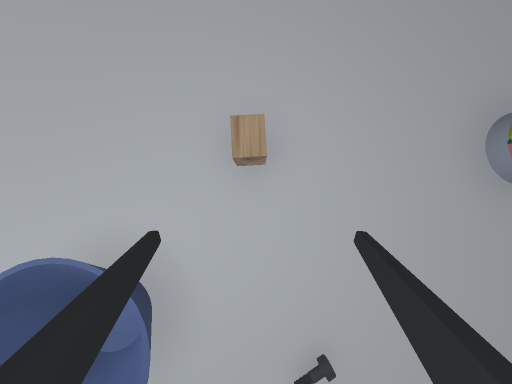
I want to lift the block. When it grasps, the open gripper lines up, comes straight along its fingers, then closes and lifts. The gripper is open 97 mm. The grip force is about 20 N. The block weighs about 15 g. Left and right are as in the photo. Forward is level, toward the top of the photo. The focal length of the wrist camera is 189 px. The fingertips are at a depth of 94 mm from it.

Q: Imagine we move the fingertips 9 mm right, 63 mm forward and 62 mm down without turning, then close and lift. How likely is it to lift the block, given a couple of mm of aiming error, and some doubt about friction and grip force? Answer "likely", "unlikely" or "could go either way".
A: likely

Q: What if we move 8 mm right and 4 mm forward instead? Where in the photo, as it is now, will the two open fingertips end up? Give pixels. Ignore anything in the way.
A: [175, 228] and [370, 228]

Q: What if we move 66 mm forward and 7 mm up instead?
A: [156, 100] and [358, 99]
